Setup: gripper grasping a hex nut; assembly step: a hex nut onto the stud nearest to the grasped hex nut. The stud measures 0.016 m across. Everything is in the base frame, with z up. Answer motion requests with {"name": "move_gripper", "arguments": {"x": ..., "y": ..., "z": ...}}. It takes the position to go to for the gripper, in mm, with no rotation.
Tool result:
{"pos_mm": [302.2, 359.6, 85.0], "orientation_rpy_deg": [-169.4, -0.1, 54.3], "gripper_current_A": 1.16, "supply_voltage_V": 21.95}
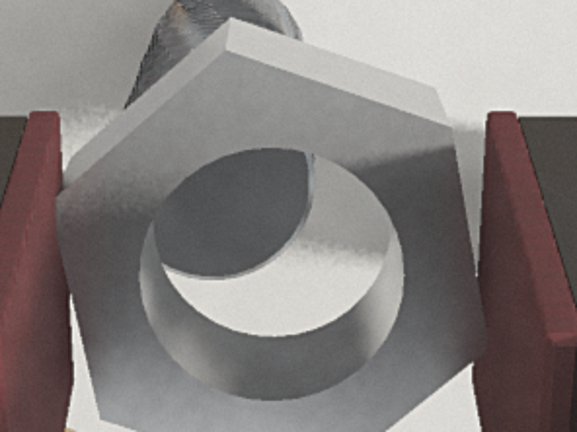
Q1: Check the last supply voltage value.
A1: 21.95 V
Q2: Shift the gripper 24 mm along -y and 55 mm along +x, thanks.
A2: {"name": "move_gripper", "arguments": {"x": 357.2, "y": 335.6, "z": 85.0}}
